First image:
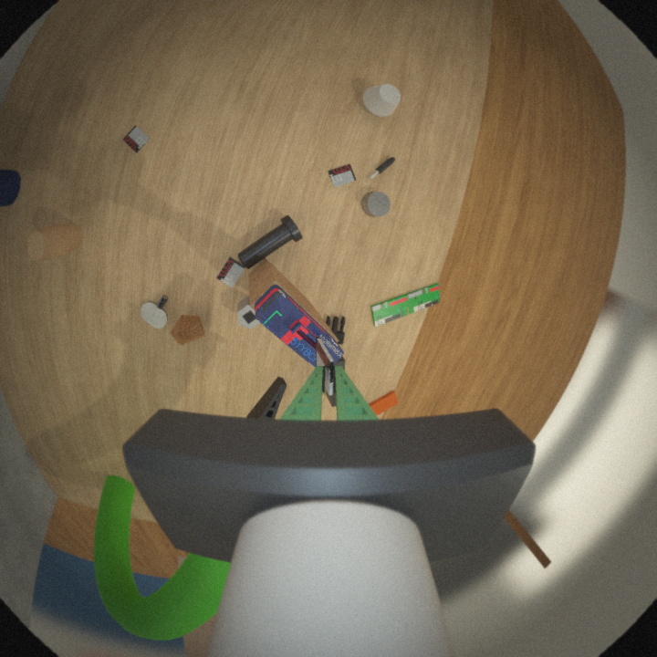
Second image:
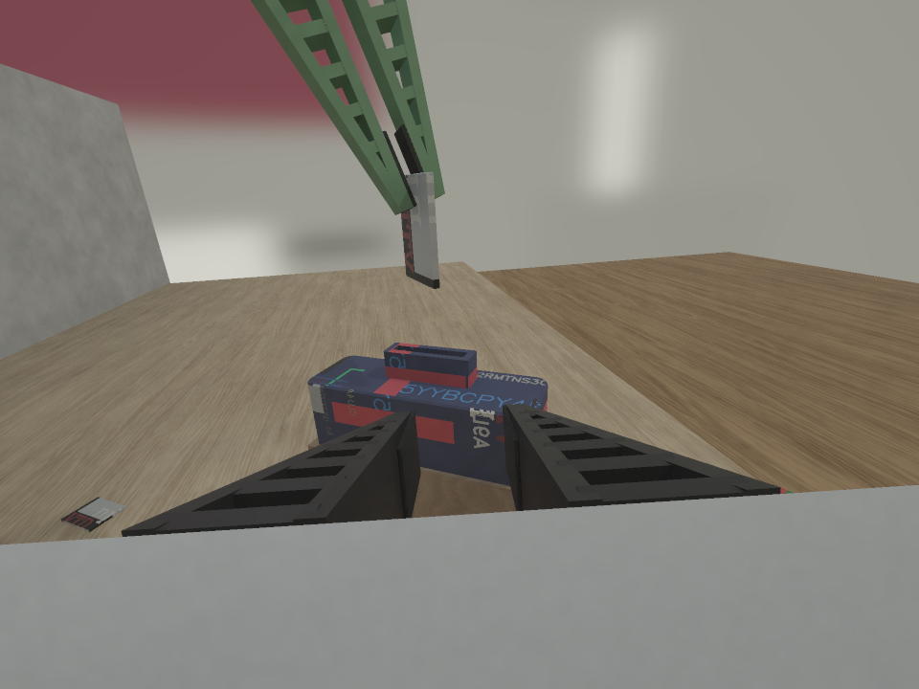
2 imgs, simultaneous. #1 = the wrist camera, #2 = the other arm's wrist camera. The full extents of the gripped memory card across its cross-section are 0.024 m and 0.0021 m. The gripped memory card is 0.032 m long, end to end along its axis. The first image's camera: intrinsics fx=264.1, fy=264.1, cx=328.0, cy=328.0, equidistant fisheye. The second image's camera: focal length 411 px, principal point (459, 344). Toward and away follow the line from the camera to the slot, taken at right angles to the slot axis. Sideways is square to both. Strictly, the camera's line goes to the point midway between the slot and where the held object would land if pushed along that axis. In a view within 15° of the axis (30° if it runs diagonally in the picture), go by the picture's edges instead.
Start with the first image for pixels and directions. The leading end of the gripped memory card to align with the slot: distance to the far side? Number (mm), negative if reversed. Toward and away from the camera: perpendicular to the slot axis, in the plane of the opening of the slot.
2.1

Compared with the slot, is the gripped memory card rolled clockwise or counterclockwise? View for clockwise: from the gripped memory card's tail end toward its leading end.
clockwise

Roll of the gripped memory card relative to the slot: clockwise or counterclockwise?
clockwise
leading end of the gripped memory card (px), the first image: (317, 352)
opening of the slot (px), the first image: (309, 340)
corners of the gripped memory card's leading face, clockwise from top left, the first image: (315, 336), (318, 336), (318, 367), (315, 367)
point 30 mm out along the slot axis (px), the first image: (319, 360)
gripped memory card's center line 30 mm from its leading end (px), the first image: (330, 377)
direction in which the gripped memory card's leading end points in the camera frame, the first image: [-0.29, -0.40, 0.87]
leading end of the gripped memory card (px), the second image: (421, 281)
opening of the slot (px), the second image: (429, 351)
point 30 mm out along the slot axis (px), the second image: (423, 261)
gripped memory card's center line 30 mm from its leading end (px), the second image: (414, 181)
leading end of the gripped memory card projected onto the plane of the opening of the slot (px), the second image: (426, 348)
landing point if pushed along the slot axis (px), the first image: (309, 337)
